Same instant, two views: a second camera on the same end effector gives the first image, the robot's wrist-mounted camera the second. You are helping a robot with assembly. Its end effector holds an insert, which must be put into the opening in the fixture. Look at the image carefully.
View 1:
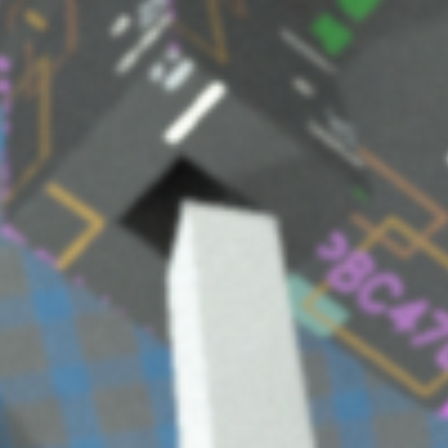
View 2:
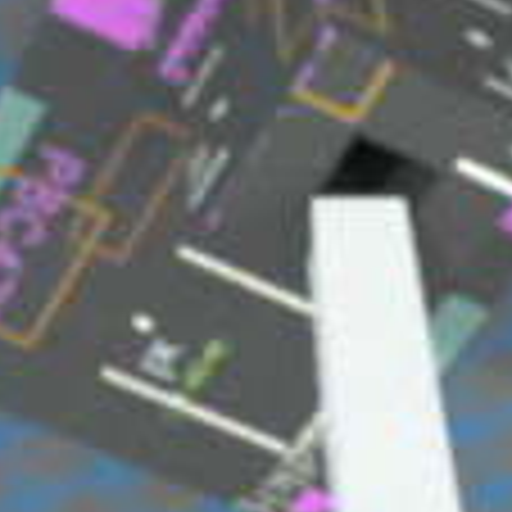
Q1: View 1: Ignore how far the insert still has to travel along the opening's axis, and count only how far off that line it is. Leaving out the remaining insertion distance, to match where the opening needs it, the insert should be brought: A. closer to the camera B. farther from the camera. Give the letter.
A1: A
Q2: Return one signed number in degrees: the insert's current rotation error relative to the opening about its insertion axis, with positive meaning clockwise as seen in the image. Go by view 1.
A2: -28.9
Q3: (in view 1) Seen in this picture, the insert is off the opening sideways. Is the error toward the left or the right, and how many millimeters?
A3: Toward the right, 2 mm
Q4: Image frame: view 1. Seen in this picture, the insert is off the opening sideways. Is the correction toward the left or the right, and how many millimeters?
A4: Toward the left, 2 mm
